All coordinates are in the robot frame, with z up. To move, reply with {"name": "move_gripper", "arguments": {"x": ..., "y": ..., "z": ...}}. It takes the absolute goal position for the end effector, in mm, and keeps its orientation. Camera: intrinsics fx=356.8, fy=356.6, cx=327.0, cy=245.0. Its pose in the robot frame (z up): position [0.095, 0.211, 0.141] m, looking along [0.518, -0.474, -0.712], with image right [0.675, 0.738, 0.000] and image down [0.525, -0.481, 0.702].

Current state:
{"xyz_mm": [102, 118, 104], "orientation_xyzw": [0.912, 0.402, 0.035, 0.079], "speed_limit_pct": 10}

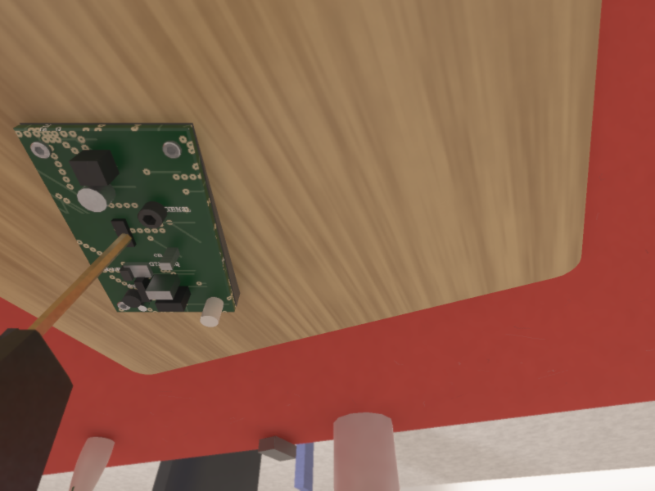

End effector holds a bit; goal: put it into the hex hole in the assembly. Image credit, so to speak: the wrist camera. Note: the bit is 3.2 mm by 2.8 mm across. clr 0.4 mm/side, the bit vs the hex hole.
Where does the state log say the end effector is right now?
[102, 118, 104]
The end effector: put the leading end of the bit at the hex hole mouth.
{"name": "move_gripper", "arguments": {"x": 104, "y": 122, "z": 98}}
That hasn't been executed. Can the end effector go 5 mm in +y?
{"name": "move_gripper", "arguments": {"x": 102, "y": 123, "z": 104}}
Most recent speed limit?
10%
